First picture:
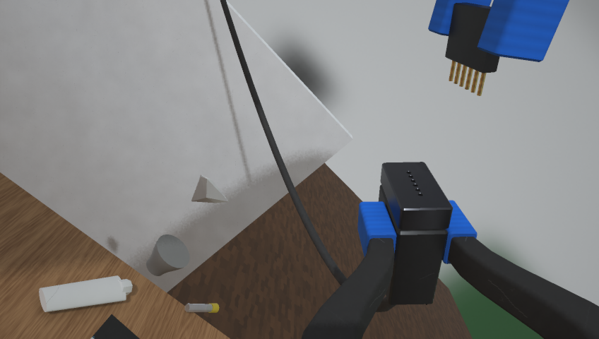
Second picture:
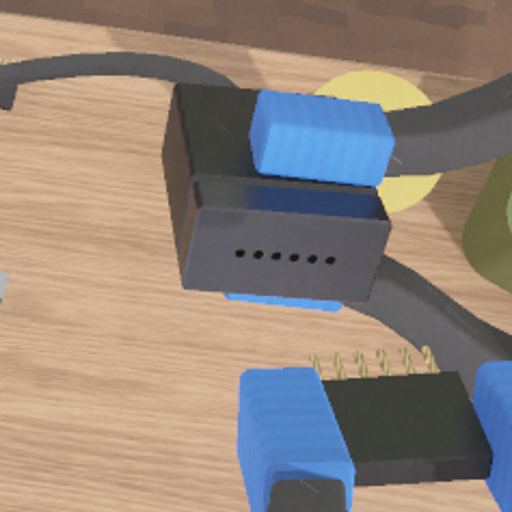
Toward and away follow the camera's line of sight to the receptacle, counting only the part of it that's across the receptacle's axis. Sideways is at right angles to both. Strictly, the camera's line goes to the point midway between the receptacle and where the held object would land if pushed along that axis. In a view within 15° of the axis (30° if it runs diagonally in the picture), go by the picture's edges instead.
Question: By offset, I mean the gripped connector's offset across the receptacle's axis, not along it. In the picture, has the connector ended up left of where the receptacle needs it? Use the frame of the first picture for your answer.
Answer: No

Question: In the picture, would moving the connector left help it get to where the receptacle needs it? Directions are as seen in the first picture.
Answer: Yes
